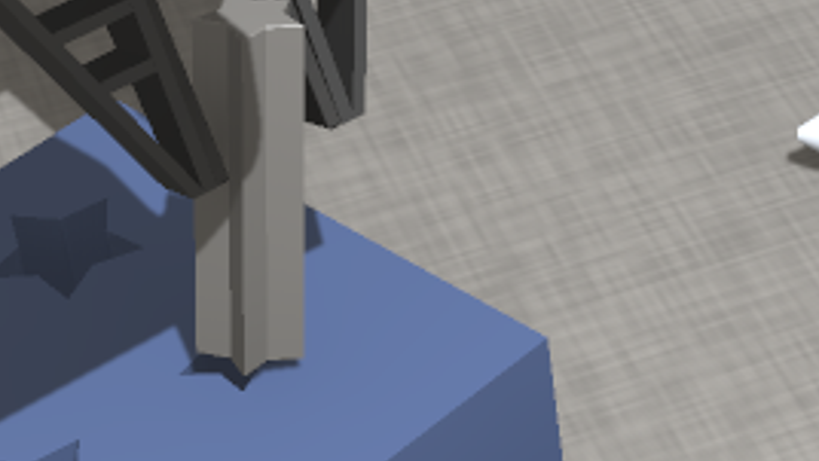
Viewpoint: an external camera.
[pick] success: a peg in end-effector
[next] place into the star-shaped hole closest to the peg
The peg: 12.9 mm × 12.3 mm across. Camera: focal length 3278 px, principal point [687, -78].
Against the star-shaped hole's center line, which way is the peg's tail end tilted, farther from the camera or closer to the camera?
Farther
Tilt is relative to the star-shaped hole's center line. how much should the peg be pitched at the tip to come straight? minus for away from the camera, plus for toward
-5.6°
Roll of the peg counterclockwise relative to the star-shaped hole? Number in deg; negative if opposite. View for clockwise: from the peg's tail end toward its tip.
-13.9
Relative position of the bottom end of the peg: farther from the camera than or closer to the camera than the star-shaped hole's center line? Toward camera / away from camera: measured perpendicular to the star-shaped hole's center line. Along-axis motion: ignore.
Closer
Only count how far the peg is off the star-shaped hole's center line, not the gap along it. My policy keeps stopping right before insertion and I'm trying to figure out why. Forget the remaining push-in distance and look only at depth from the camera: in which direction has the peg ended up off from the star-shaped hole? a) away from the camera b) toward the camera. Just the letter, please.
b
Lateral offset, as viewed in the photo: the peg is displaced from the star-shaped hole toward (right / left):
Right
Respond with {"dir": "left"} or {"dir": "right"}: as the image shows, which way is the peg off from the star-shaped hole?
{"dir": "right"}
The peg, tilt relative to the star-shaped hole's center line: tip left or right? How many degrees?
Left, 8.6°
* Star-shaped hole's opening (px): [236, 351]
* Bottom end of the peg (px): [252, 346]
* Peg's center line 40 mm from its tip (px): [250, 57]
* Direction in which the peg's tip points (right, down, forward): [-0.05, 0.90, 0.44]
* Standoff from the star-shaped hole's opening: 2.4 mm
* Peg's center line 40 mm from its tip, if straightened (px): [202, 81]
